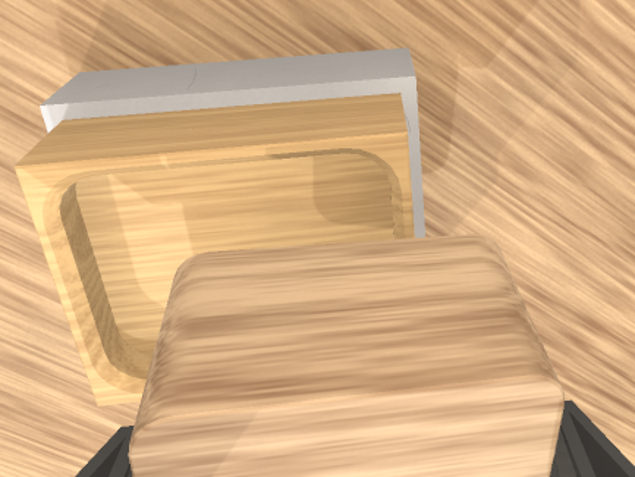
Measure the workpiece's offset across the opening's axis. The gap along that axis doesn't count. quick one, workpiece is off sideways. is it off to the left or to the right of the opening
to the right
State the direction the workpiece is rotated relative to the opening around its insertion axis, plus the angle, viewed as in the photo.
clockwise, 5°
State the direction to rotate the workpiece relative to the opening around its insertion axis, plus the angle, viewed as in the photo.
counterclockwise, 5°
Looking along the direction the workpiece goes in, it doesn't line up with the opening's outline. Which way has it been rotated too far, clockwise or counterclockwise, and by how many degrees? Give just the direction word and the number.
clockwise 5
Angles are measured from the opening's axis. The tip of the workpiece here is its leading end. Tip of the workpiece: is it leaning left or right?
Left.
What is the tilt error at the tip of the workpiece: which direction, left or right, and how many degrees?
Left, 5°
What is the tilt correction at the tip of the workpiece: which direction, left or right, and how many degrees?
Right, 5°
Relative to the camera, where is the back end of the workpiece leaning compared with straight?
Away from the camera
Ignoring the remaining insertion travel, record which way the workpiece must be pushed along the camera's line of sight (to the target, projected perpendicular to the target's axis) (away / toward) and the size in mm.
Toward, 1.9 mm
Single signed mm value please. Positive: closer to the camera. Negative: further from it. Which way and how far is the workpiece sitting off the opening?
-1.9
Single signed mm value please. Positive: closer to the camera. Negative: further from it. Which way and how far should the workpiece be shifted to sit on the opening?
1.9
